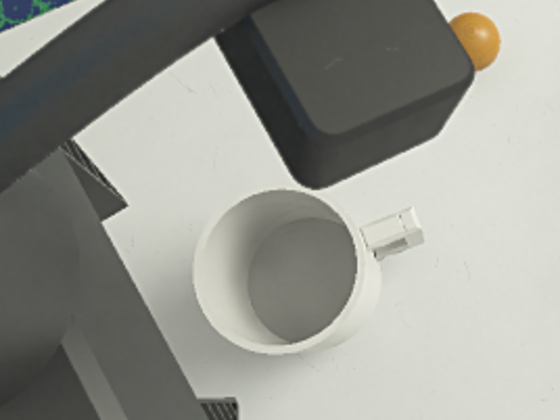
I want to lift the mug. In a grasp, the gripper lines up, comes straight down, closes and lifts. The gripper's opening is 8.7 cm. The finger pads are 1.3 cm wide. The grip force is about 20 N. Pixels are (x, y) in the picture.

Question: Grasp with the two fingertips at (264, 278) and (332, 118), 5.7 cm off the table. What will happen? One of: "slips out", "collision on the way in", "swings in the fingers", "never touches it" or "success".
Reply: success
